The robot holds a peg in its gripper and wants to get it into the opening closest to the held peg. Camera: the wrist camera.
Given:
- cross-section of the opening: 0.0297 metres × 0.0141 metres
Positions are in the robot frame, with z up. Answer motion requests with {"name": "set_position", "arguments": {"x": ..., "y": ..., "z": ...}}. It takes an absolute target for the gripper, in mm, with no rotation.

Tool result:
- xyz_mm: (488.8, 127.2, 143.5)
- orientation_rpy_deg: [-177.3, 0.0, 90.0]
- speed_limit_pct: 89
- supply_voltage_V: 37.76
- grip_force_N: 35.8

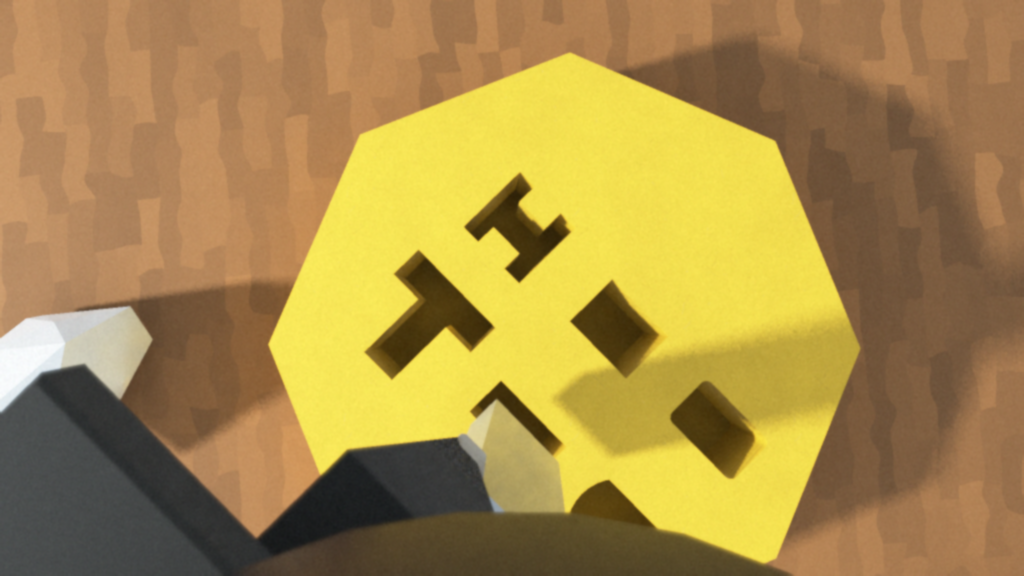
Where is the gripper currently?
(488.8, 127.2, 143.5)
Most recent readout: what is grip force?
35.8 N
